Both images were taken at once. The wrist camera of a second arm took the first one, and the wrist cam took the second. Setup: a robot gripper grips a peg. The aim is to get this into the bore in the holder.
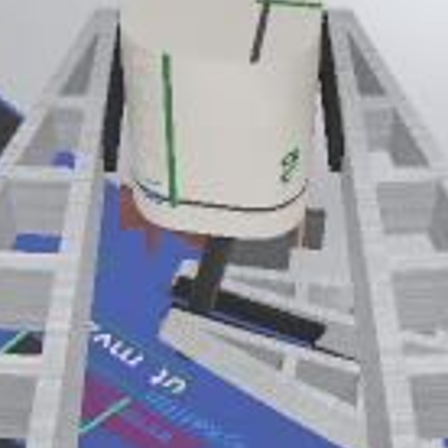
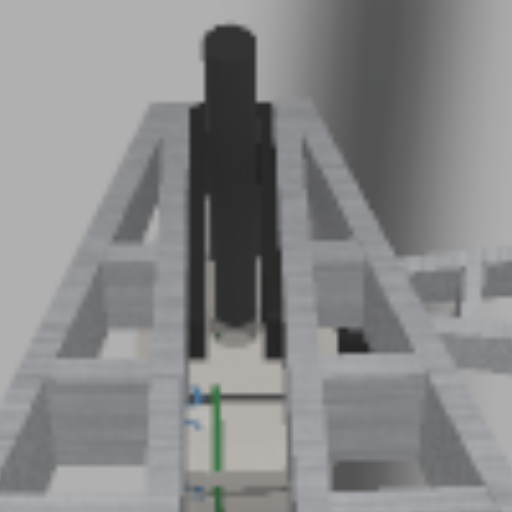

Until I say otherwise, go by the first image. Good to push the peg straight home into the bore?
No. Tilt the peg's back end 10.0 degrees to the right and 2.2 degrees nearer to the camera, pivoting on its tip. Move the peg 3 mm to the left and 1 mm further from the camera. Then guide it straight in.

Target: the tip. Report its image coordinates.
(222, 231)

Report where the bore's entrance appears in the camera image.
(202, 188)

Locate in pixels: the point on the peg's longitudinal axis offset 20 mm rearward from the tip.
(201, 302)

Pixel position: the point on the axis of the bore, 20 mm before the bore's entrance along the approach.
(204, 271)

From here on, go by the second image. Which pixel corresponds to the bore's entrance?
(234, 322)

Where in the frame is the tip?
(235, 309)

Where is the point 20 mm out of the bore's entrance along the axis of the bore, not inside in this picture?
(233, 229)

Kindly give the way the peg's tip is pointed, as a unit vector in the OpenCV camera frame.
[0.00, 0.79, 0.61]

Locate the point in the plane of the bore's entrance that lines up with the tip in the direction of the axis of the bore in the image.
(236, 347)

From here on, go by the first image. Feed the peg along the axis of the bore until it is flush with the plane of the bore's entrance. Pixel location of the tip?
(222, 191)

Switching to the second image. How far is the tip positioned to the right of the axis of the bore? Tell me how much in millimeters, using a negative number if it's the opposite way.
0
